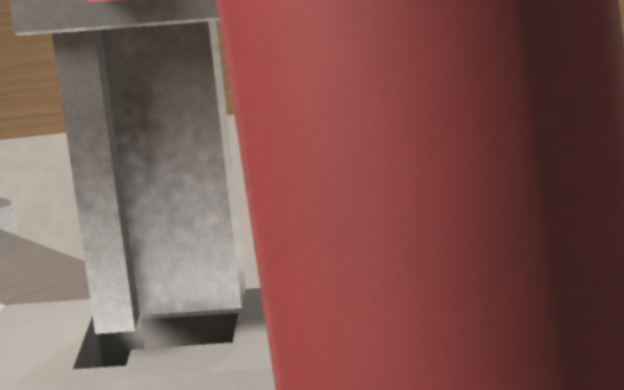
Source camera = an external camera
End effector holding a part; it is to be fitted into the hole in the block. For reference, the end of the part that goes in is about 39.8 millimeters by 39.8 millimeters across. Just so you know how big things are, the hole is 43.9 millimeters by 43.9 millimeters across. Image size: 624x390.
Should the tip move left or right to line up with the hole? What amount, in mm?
5 mm left
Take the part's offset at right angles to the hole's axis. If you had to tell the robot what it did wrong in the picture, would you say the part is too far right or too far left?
I'd say it's too far right.
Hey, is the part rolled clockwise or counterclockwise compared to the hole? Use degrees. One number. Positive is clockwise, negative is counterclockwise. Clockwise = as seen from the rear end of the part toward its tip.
0
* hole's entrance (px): [159, 332]
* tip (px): [174, 300]
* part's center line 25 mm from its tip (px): [164, 219]
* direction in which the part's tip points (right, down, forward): [0.08, 0.93, 0.36]
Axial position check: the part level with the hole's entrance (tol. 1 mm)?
no
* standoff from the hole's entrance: 9 mm
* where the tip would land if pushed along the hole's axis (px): [178, 330]
